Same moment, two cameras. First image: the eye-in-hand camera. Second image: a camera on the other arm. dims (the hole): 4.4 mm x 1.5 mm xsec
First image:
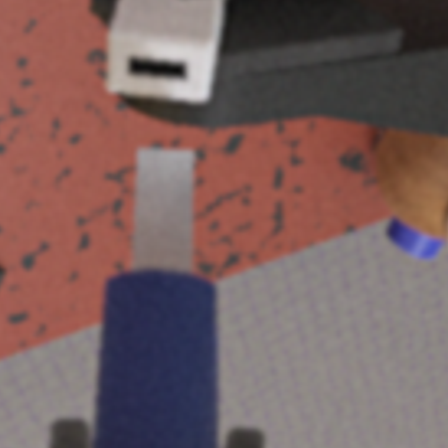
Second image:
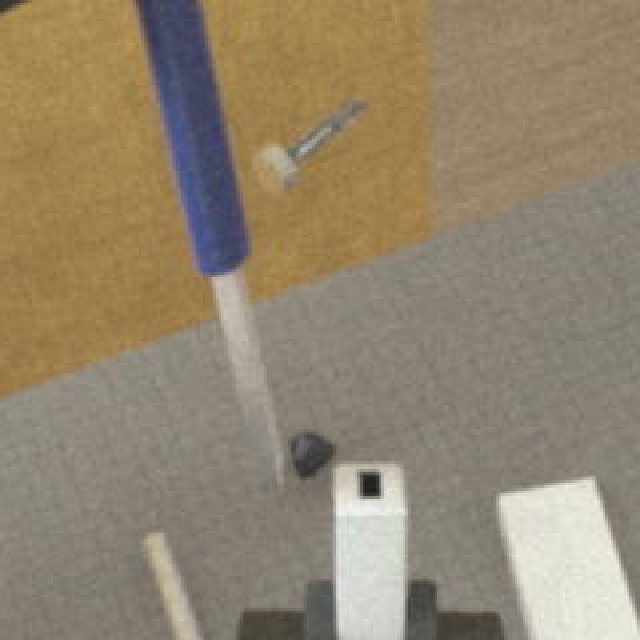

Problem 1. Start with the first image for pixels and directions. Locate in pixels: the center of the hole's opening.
(158, 68)
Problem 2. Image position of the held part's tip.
(165, 156)
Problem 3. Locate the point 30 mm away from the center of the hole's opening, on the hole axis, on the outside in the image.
(102, 290)
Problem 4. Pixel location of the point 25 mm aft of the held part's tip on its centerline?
(157, 393)
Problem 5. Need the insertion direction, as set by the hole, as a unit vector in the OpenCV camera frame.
[0.10, -0.63, 0.77]
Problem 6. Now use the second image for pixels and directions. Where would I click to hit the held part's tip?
(272, 475)
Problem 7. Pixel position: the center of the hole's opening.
(370, 484)
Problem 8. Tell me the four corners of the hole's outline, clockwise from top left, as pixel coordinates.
(357, 471), (380, 470), (382, 498), (359, 498)
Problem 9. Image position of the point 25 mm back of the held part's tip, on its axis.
(181, 62)
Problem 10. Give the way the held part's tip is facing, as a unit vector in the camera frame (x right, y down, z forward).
[0.15, 0.81, 0.57]
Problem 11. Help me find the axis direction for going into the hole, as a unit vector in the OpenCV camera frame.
[0.00, 0.87, 0.50]
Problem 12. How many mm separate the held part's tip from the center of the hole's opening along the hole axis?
1 mm
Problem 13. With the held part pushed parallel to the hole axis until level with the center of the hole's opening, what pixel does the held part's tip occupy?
(273, 492)
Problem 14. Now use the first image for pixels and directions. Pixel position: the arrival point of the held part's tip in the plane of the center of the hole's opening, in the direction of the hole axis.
(167, 149)
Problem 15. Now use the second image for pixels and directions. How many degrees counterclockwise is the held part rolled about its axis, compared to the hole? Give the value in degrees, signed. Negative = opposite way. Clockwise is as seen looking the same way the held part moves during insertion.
0.0
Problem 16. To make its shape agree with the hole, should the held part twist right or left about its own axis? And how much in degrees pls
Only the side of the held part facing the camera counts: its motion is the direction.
0.0°
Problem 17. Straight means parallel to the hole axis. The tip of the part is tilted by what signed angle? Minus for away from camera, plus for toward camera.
-4.9°
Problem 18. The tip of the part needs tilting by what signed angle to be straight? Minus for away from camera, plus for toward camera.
+4.9°
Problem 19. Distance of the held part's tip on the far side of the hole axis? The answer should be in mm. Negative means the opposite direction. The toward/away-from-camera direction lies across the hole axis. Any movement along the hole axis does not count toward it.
-1
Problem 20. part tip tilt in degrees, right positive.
8.6
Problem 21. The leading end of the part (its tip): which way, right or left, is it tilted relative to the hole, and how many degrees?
Right, 8.6°
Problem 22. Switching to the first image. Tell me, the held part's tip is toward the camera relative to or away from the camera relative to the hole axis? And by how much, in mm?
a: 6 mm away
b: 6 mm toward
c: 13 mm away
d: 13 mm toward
a
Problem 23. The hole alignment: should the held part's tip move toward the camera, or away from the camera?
toward
